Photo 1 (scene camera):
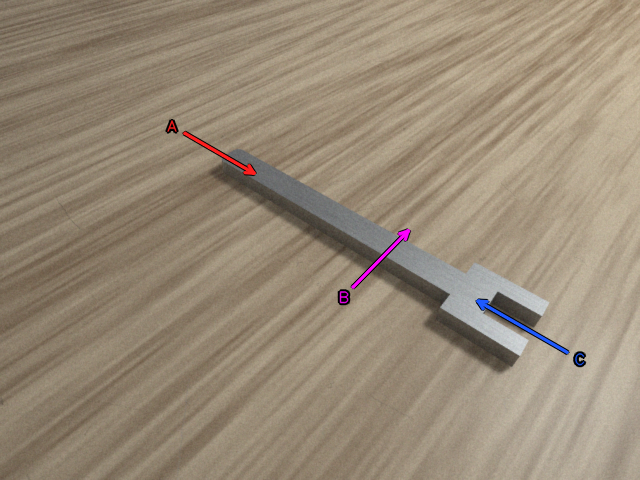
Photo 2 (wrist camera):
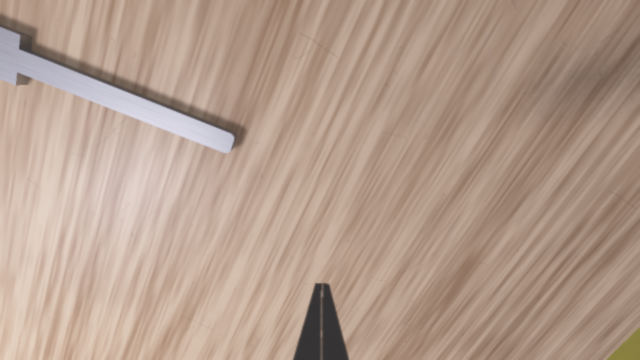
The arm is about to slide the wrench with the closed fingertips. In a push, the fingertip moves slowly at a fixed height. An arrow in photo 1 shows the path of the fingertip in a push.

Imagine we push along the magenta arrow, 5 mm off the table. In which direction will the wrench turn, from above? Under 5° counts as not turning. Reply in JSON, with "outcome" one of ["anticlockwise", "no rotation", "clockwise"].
{"outcome": "anticlockwise"}
